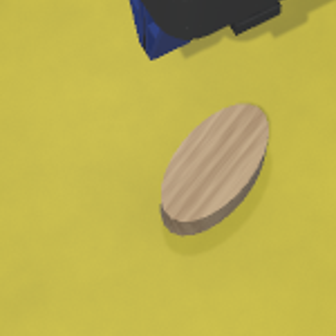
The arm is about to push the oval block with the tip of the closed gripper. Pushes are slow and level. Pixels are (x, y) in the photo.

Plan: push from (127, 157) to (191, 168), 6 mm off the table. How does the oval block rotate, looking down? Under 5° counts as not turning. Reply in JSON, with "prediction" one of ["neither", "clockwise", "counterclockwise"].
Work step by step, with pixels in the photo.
In the photo, it goes mostly right.
The center of mass is at (214, 169).
The push's line passes through the center of mass.
Pushing right, through the center of mass, slides it with almost no turn.
Answer: {"prediction": "neither"}
